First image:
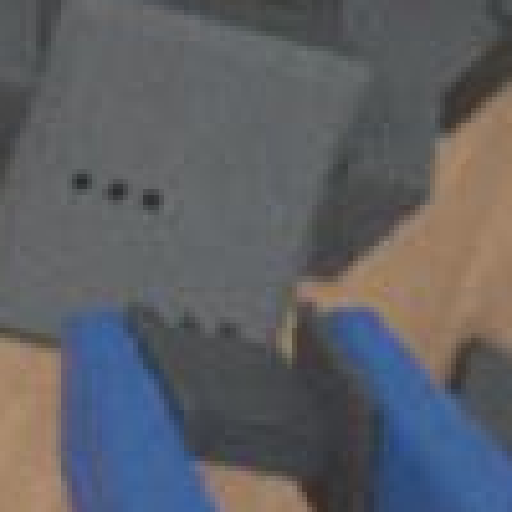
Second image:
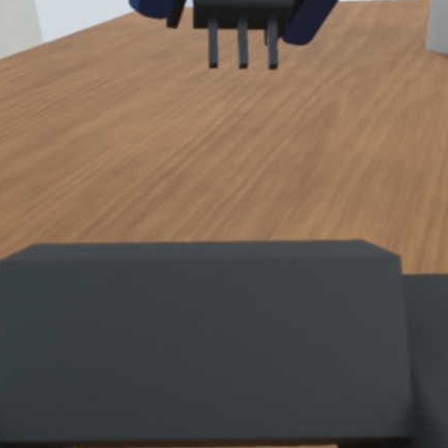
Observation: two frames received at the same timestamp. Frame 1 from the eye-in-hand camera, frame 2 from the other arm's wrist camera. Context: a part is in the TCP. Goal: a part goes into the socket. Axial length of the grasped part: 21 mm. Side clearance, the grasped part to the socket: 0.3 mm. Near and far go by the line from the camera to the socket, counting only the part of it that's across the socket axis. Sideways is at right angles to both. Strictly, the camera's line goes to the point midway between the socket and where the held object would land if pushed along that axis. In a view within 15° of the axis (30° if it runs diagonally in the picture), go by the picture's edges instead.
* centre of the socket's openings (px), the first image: (117, 193)
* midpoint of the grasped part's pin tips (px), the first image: (186, 321)
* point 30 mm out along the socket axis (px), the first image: (194, 336)
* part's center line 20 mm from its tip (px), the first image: (250, 441)
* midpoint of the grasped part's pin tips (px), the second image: (243, 66)
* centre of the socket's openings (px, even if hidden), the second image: (249, 293)
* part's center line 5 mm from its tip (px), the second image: (242, 28)
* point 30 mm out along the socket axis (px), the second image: (242, 47)
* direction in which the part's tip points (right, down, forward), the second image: [0.01, 0.98, -0.19]
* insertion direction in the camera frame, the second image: [0.01, 0.98, -0.19]
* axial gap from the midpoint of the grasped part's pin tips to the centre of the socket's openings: 27.4 mm
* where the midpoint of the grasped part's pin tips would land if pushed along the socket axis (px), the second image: (250, 293)
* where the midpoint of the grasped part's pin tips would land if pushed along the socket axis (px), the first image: (116, 191)

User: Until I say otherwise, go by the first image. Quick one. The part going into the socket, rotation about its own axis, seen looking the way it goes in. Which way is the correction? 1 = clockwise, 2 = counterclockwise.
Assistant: 1

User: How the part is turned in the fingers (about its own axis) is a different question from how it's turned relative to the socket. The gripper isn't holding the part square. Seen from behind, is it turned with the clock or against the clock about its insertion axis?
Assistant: It's turned with the clock.

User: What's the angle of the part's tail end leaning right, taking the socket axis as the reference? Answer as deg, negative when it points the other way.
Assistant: 0

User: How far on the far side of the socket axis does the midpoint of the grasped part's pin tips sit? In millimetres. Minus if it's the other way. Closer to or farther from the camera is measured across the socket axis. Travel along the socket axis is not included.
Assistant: -0.1
